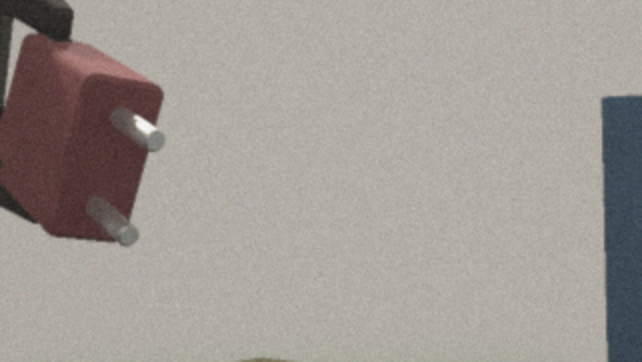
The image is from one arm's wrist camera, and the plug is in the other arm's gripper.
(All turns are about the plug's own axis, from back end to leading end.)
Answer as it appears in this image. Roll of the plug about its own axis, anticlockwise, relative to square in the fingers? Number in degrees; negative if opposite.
-8

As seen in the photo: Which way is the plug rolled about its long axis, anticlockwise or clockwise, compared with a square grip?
clockwise

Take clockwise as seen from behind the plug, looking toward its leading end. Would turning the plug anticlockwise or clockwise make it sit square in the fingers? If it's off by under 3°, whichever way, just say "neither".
clockwise

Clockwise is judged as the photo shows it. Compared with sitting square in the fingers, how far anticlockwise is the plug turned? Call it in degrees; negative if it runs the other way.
-8
